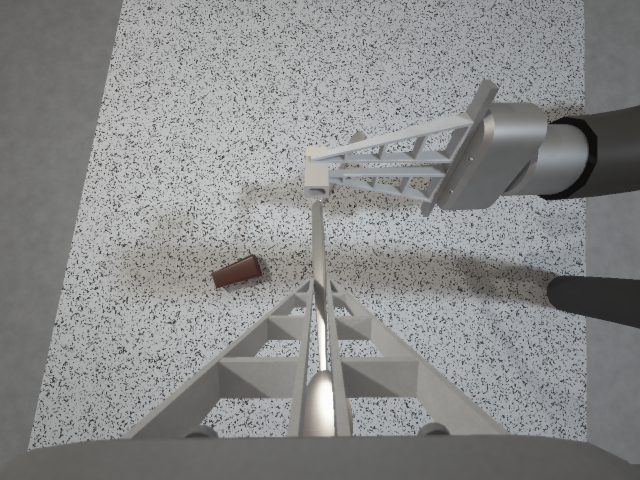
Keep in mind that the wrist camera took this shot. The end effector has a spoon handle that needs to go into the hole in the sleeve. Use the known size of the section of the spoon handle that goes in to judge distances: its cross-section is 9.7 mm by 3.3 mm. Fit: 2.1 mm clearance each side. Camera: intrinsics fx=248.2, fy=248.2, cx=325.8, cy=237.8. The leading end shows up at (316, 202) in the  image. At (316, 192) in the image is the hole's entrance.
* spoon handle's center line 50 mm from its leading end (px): (318, 256)
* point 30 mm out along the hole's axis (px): (316, 222)
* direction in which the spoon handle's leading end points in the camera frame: [-0.05, -0.82, 0.57]
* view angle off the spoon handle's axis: 47°
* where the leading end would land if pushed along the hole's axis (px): (316, 201)

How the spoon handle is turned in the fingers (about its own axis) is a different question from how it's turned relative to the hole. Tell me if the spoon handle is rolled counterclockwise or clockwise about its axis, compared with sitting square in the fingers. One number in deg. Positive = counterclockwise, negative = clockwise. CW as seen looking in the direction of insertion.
28

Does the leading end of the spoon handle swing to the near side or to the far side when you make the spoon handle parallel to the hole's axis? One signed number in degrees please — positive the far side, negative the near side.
0

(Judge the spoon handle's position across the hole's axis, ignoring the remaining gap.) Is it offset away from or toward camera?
Away

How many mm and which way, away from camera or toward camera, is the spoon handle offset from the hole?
10.1 mm away from the camera.

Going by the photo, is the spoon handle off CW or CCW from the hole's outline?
It's off 28° CCW.

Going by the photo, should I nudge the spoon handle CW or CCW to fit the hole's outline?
Nudge it 28° CW.
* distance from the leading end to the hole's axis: 10.1 mm
